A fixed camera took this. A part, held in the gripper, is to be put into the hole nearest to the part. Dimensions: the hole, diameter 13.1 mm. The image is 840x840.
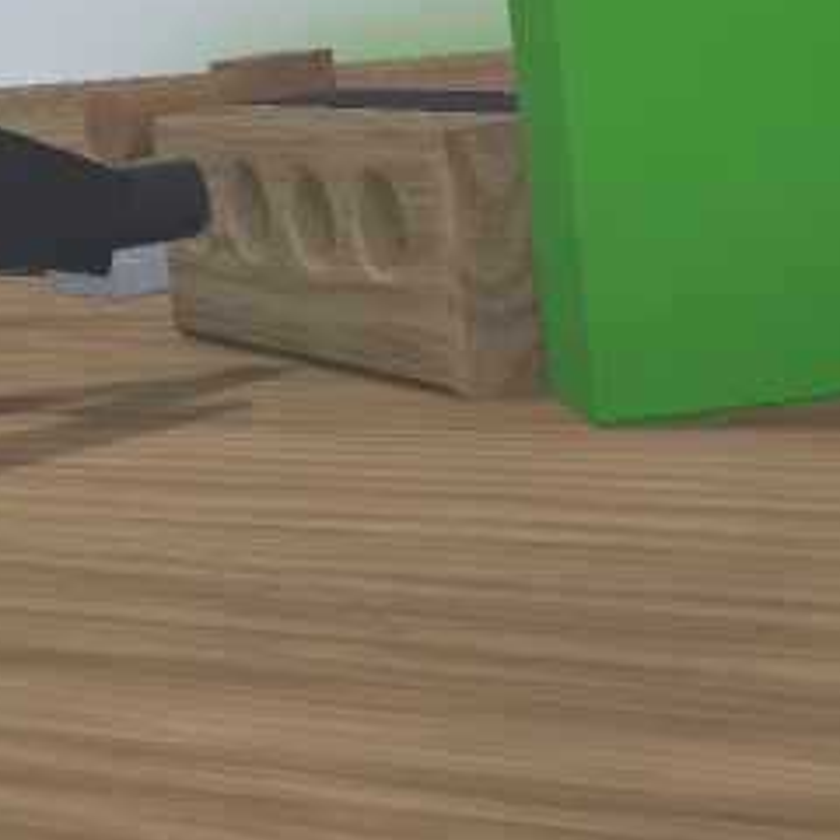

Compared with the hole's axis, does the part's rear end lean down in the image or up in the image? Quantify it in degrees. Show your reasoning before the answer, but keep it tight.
Tip at (182, 199)
10 mm back along its center line: (129, 207)
If it were straight, that would be at (120, 209)
The difference has a component of 0.0 px down in the image
At about 6.99 px/mm, that's 0.0 / 6.99 = 0.0 mm
Its rear end leans asin(0.0 / 10) = 0° that way
So: 0 deg

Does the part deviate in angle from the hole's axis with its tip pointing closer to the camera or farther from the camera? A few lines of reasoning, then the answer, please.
If it were straight, the part would be seen about 66° from end-on
It's seen about 50° from end-on
Its rear end leans 66 - 50 = 16° closer to the camera, so its tip points farther from the camera
So: farther
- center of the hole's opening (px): (247, 211)
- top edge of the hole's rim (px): (239, 167)
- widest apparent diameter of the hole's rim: 89 px
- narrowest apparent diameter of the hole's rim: 39 px
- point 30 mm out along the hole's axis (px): (58, 241)
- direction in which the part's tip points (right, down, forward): [0.79, -0.11, 0.60]
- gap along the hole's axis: 9.9 mm
